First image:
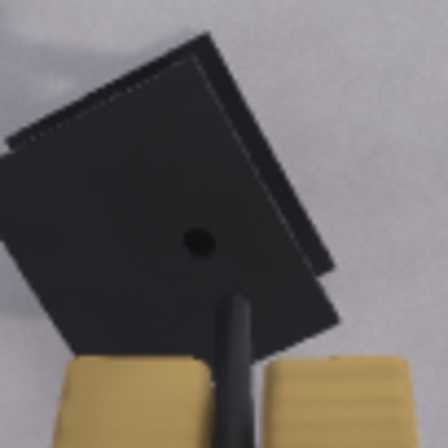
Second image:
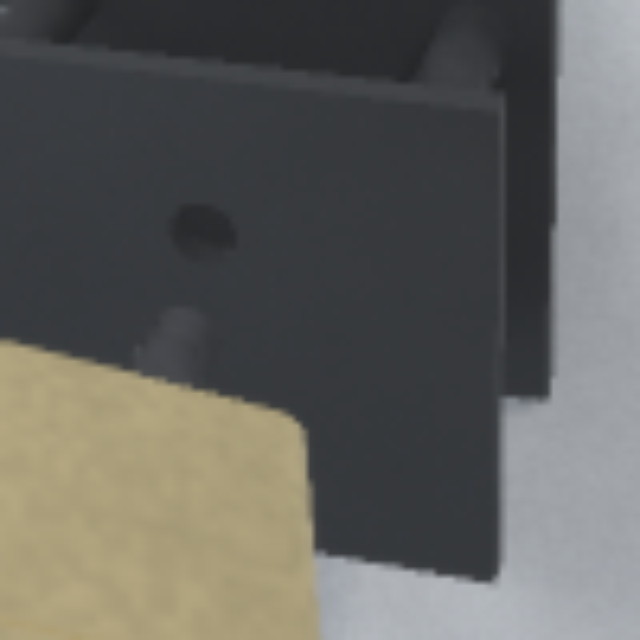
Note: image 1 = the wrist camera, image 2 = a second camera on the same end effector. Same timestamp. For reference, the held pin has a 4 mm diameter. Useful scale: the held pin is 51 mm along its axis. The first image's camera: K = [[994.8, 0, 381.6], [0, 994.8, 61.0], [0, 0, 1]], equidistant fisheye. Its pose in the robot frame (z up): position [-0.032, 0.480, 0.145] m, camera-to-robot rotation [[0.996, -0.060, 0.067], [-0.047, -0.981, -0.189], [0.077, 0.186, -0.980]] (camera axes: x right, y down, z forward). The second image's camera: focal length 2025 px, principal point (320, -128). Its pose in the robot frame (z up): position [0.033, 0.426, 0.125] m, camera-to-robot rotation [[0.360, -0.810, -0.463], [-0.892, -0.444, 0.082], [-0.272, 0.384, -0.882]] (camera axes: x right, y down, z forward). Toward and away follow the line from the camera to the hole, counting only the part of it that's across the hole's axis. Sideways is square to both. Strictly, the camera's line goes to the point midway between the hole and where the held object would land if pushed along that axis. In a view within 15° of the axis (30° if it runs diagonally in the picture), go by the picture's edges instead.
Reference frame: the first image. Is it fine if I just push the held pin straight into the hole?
No. Swing the held pin's back end 3° to the left, pivoting on its leading end. Move the held pin 5.9 mm to the left and 0.9 mm toward the viewer. Then slide it straight in.
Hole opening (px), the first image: (198, 244)
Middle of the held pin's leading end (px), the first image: (233, 309)
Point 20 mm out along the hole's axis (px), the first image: (181, 307)
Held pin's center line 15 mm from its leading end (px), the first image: (233, 368)
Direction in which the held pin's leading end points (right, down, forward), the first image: [-0.14, -0.19, 0.97]
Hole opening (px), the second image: (203, 234)
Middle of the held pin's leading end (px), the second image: (186, 336)
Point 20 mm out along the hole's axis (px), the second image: (85, 431)
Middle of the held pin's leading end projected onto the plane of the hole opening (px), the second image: (268, 190)
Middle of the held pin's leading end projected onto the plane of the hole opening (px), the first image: (240, 260)
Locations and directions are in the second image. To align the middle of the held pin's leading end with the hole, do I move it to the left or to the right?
Left
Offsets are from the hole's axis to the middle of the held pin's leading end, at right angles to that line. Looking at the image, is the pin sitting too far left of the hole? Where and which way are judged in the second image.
No
